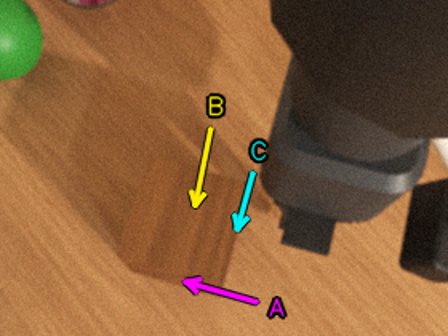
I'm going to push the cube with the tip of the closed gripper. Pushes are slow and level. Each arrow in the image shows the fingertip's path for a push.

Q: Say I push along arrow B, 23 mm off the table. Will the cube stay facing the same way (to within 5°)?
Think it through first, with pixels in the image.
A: The push goes from (210, 129) to (195, 205).
In the image, it goes mostly down.
The center of mass is at (187, 231).
The push's line passes through the center of mass.
Pushing down, through the center of mass, slides it with almost no turn.
Answer: Yes
